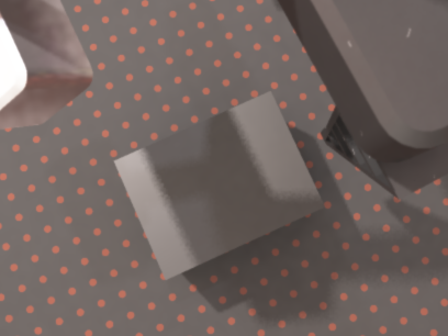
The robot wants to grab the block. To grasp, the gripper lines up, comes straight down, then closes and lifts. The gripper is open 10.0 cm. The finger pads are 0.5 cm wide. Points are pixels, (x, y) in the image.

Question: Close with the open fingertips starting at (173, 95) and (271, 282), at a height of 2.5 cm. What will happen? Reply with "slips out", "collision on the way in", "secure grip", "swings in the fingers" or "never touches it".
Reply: secure grip
